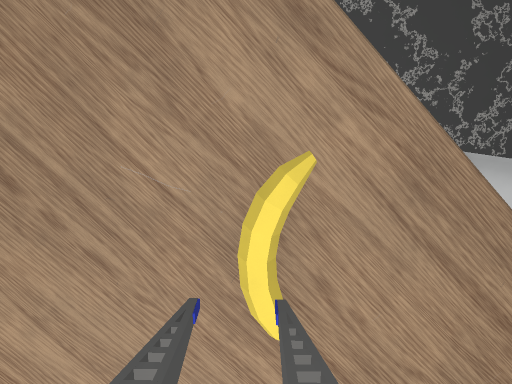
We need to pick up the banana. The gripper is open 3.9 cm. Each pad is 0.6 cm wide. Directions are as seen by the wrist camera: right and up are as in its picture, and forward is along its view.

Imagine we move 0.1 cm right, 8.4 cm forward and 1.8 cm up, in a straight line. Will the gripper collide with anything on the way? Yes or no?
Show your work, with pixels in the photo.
Path of the gripper's tip: (237, 303) to (244, 244)
Height above the table: 9.0 cm to 0.5 cm
After 6.9 cm, a finger hits the banana at (270, 249).
Answer: Yes

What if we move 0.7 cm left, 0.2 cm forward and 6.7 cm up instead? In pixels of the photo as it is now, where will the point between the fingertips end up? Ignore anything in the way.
(224, 175)

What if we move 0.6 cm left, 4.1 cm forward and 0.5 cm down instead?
(231, 290)

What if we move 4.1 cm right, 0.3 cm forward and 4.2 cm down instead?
(315, 380)

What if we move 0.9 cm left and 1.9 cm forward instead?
(223, 292)
